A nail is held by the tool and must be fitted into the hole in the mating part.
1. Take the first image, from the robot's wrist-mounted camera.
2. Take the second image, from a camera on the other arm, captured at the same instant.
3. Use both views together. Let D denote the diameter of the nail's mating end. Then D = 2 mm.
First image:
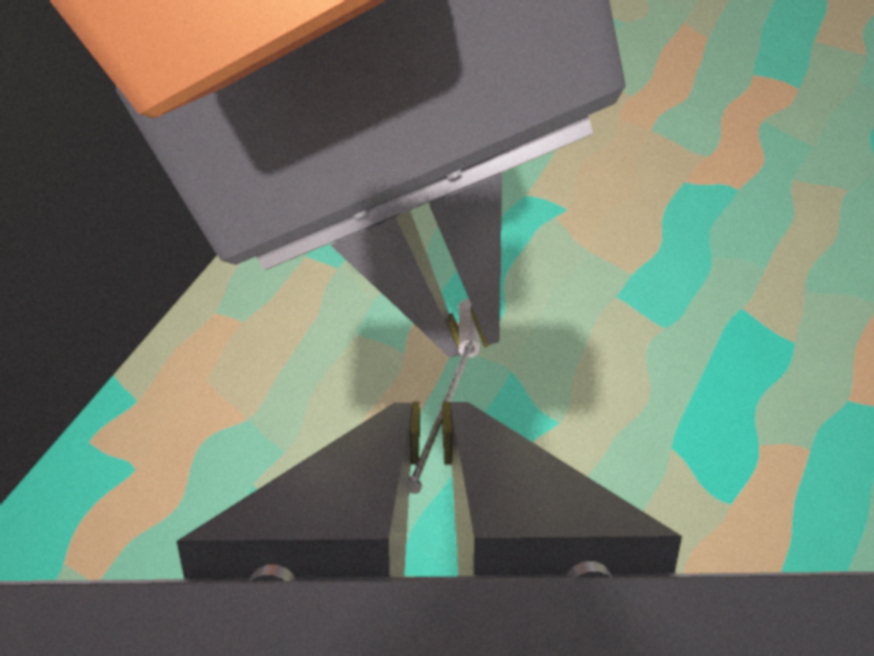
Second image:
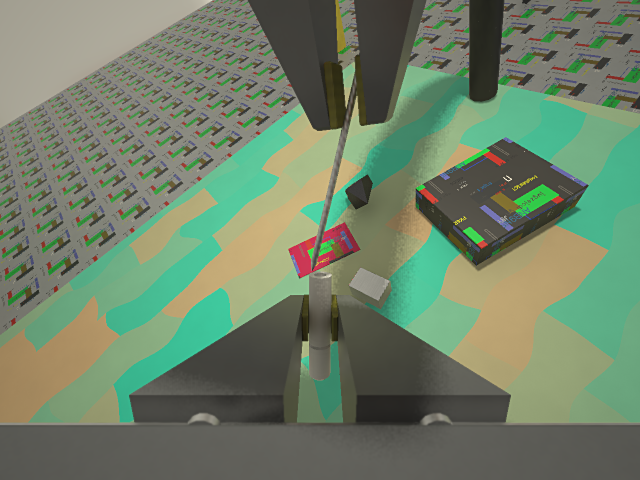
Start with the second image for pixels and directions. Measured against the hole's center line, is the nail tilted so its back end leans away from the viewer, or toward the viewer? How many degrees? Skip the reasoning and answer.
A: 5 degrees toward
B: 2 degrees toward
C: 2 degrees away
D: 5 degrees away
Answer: A
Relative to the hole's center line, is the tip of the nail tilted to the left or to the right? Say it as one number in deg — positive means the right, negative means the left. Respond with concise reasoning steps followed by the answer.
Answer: Tip at [311, 270]
50 mm back along its center line: [350, 106]
If it were straight, that would be at [312, 105]
The difference has a component of 37.5 px to the right
At about 3.53 px/mm, that's 37.5 / 3.53 = 10.6 mm
Its back end leans asin(10.6 / 50) = 12° that way, so its tip points to the left
Answer: -12
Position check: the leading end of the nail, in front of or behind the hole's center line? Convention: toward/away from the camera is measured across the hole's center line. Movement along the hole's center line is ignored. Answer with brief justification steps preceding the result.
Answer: The second image: tip at [311, 270], hole at [320, 274]
The first image: tip at [471, 340], hole at [469, 349]
Let g be the gap along the axis, d the offset away from the second image's camera, and s the offset to the right in the second image
s ≈ -2.8 mm
In the second image it looks 1.2 mm out along the axis: 0.95 g + 0.3 d = 1.2
In the first image it looks -3.2 mm out along the axis: 0.52 g + 0.81 d + 0.26 s = -3.2
Solving: g = 2.8 mm, d = -4.8 mm
Answer: in front
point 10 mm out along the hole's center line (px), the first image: [470, 363]
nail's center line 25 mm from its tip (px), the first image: [456, 378]
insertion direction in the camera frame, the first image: [0.04, -0.48, 0.88]
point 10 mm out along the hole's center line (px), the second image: [320, 245]
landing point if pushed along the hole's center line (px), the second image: [311, 279]
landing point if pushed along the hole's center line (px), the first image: [471, 336]
